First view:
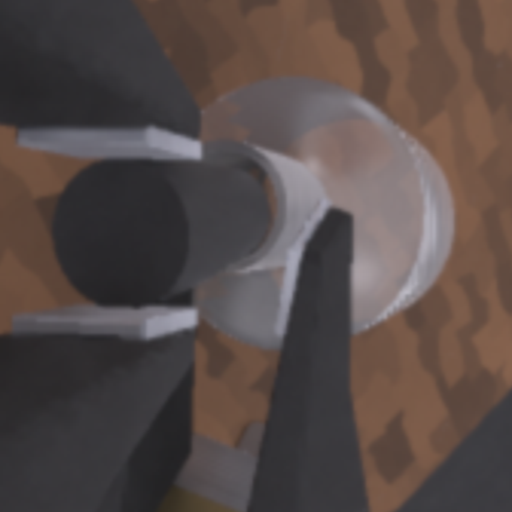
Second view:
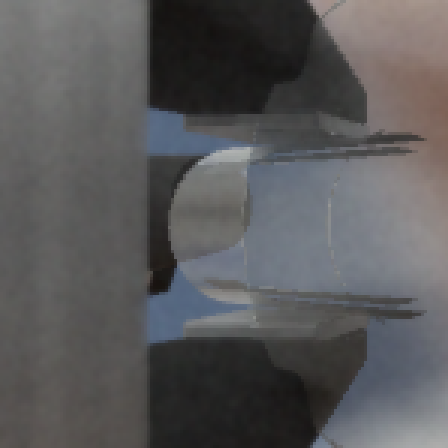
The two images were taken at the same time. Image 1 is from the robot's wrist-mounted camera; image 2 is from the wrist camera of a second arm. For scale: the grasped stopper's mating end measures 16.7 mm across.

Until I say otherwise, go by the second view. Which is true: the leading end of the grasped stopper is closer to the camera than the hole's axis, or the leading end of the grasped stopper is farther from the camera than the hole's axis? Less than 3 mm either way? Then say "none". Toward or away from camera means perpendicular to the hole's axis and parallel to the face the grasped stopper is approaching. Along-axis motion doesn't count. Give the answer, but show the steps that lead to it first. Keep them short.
The second view: tip at [212, 203], hole at [240, 226]
The first view: tip at [227, 212], hole at [222, 206]
Let g be the gap along the axis, d the offset away from the second view's camera, and s the offset downward in the second view
s ≈ -3.1 mm
In the second view it looks 3.6 mm out along the axis: 0.51 g - 0.86 d - 0.02 s = 3.6
In the first view it looks 0.8 mm across the axis (down is positive): -0.97 d - 0.24 s = 0.8
Solving: g = 6.8 mm, d = -0.1 mm
So: none
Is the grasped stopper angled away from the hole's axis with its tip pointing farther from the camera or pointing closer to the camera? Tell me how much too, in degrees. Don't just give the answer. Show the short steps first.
Tip at [212, 203]
10 mm back along its center line: [168, 209]
If it were straight, that would be at [177, 204]
The difference has a component of 8.8 px closer to the camera
At about 6.6 px/mm, that's 8.8 / 6.6 = 1.3 mm
Its rear end leans asin(1.3 / 10) = 7° that way, so its tip points farther from the camera
So: 7° farther
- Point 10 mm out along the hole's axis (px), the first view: [202, 204]
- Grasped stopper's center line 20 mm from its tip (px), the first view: [166, 225]
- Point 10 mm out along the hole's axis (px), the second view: [202, 226]
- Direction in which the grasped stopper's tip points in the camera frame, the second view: [0.78, -0.08, -0.62]
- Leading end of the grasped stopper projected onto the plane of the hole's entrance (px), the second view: [239, 202]
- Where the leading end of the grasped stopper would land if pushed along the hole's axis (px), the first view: [240, 213]
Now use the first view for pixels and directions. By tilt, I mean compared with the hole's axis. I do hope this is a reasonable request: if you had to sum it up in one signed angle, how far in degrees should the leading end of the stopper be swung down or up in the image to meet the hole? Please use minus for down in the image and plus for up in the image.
-6°
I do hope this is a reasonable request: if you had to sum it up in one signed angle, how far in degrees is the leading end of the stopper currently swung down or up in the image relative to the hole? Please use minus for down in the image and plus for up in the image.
+6°
